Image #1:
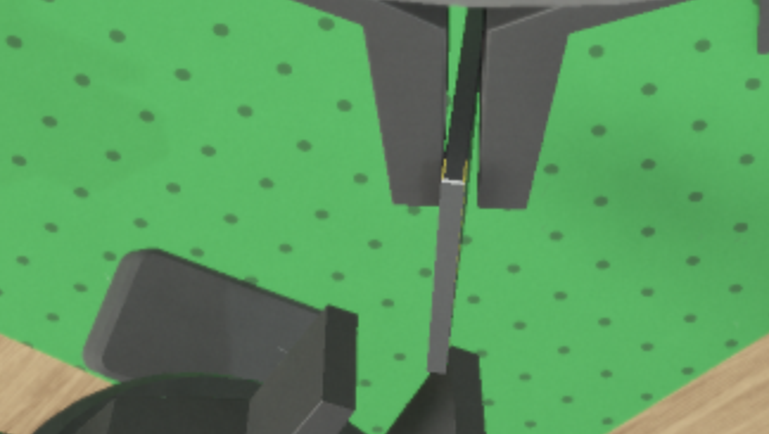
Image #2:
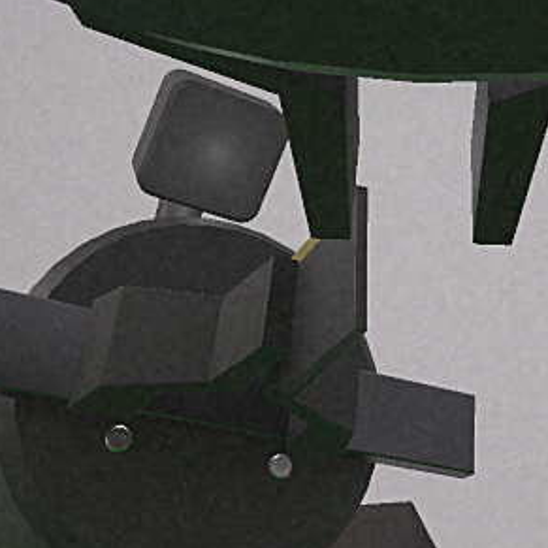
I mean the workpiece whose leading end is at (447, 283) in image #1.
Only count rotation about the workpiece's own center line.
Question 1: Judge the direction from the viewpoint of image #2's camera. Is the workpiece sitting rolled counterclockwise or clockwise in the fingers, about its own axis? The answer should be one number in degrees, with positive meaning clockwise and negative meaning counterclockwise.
-4
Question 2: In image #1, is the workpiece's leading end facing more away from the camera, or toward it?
Away
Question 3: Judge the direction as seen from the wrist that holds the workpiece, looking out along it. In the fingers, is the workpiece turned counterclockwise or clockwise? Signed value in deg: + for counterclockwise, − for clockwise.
-4
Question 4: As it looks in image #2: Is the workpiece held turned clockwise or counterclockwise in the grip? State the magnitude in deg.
4° counterclockwise
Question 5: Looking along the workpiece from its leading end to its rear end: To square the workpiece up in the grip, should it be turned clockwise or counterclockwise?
Clockwise
